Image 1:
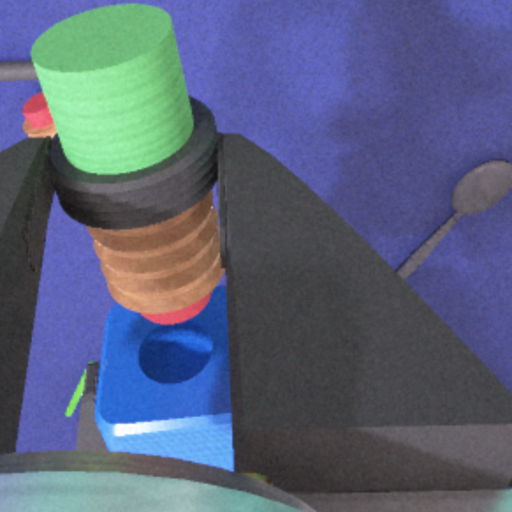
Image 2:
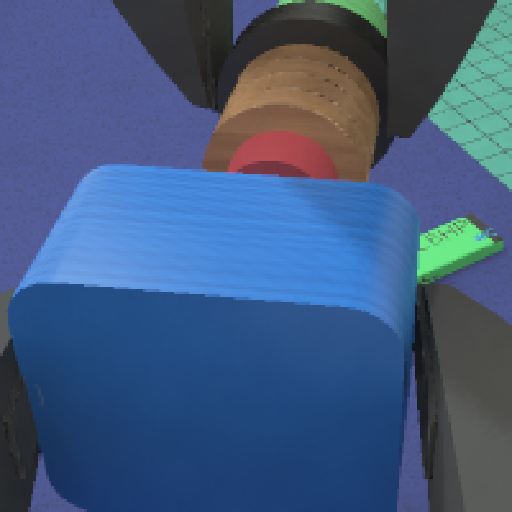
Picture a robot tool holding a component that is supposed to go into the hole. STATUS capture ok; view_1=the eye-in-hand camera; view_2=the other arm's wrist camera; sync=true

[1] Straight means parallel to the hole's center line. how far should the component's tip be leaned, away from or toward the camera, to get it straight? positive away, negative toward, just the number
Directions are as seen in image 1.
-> +2°
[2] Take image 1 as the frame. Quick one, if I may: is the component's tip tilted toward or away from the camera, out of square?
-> Toward
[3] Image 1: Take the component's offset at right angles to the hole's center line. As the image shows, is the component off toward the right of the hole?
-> Yes
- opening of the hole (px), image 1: (174, 350)
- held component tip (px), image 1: (174, 294)
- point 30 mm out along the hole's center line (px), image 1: (148, 264)
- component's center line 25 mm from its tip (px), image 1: (150, 209)
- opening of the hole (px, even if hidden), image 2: (224, 285)
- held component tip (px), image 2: (274, 209)
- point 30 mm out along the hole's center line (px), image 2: (263, 170)
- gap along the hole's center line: 20 mm
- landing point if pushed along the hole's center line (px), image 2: (249, 287)
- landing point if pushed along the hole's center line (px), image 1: (189, 348)
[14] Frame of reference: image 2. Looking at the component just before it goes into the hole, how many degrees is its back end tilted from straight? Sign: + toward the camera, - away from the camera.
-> -2°
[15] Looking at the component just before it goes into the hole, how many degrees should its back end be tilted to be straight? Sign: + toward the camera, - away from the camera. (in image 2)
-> +2°
